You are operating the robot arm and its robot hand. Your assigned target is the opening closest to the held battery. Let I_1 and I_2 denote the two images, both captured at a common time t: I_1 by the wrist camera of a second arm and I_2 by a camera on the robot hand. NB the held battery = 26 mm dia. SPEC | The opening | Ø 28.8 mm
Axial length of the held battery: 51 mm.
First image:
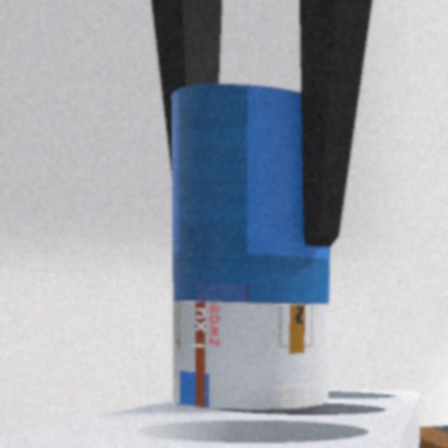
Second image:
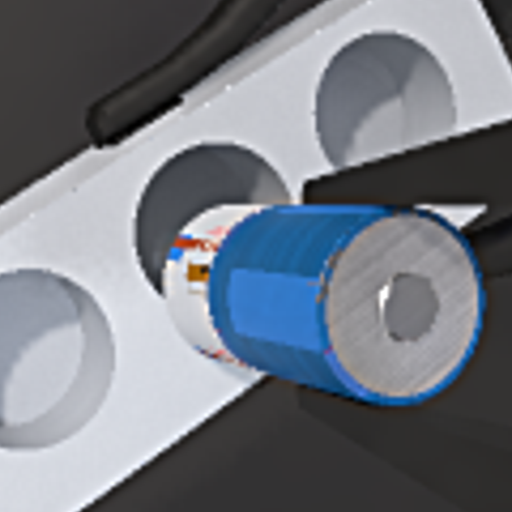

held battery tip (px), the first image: (251, 401)
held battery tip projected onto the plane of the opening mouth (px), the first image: (251, 405)
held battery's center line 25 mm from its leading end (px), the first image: (252, 254)
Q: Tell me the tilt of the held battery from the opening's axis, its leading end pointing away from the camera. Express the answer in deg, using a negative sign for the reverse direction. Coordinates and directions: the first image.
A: 3
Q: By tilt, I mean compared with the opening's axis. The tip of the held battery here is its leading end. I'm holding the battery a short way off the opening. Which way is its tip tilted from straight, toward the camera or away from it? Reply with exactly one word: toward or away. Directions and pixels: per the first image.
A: away
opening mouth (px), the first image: (302, 408)
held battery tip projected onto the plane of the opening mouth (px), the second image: (234, 282)
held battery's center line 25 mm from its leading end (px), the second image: (310, 293)
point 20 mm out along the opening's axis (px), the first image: (303, 289)
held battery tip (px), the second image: (235, 282)
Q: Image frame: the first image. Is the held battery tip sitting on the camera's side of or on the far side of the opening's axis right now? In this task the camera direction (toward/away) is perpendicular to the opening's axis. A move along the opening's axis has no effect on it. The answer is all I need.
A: far side
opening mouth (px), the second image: (217, 230)
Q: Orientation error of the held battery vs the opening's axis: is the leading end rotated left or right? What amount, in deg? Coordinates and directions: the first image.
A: 0°
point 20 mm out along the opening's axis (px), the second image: (269, 237)
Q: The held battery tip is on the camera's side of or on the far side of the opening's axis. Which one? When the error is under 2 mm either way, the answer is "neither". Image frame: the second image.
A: far side
